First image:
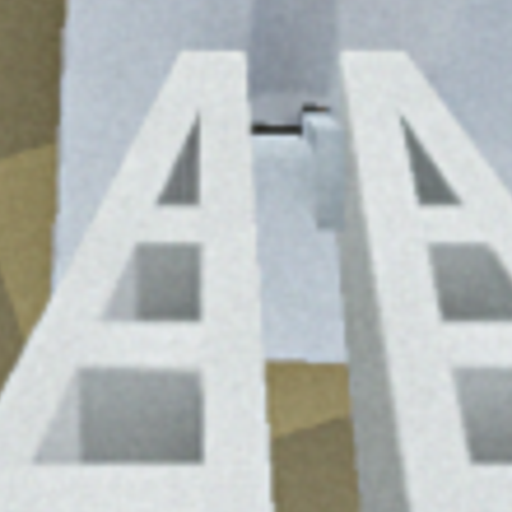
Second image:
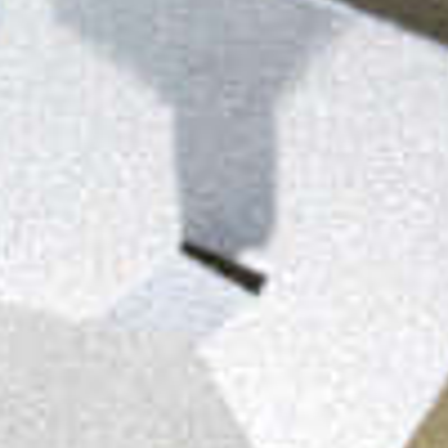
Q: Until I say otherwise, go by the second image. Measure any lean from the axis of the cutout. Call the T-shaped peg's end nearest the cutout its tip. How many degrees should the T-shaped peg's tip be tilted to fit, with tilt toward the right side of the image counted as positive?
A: -17°
